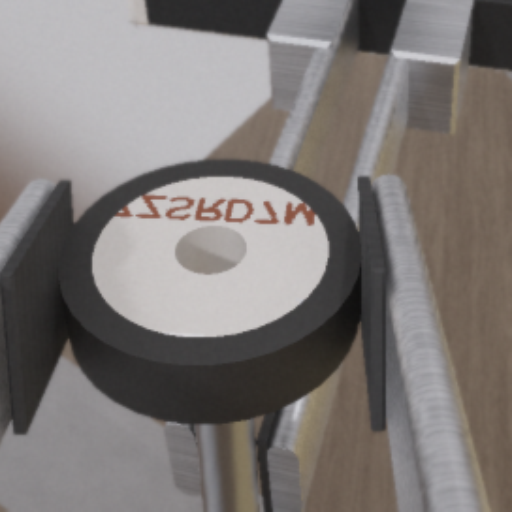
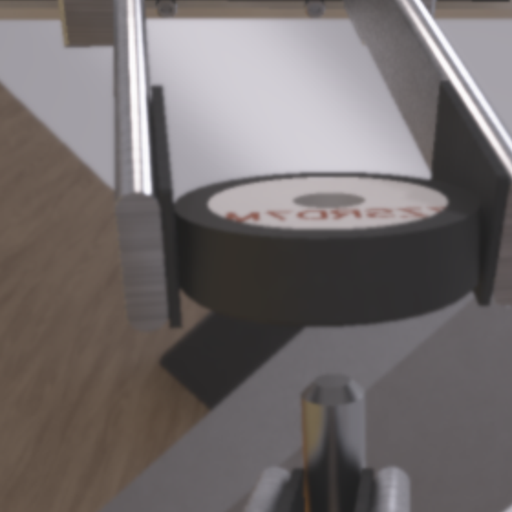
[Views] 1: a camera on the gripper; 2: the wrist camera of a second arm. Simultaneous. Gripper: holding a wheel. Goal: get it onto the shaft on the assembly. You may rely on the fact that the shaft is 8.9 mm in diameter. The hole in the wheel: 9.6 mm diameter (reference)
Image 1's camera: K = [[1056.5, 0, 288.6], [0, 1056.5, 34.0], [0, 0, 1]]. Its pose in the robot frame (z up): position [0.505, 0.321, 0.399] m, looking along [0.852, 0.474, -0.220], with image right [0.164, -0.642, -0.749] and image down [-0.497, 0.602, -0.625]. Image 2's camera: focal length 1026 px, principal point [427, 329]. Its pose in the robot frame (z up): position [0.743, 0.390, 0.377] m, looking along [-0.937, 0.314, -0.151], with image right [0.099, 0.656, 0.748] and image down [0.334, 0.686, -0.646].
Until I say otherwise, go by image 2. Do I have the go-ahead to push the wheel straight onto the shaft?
Yes. It's lined up and straight, so push it straight on.
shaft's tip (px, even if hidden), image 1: [221, 384]
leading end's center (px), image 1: [215, 310]
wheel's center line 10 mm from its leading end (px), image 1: [211, 255]
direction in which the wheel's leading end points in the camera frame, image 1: [0.02, 0.87, 0.50]
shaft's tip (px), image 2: [332, 380]
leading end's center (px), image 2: [330, 280]
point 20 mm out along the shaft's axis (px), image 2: [329, 242]
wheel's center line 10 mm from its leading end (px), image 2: [329, 207]
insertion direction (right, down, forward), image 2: [-0.01, 0.94, 0.33]
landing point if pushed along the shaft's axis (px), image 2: [332, 380]
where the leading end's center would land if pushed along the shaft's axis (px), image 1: [221, 384]
